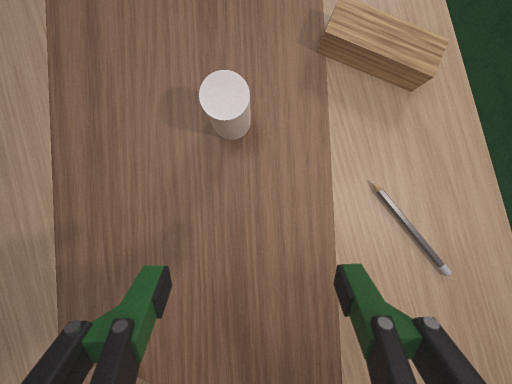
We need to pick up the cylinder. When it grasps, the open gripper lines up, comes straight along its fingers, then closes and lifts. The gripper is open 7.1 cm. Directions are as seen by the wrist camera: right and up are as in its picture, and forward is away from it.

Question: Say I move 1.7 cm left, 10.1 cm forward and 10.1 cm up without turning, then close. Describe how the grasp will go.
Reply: It's held firmly, and lifts cleanly.
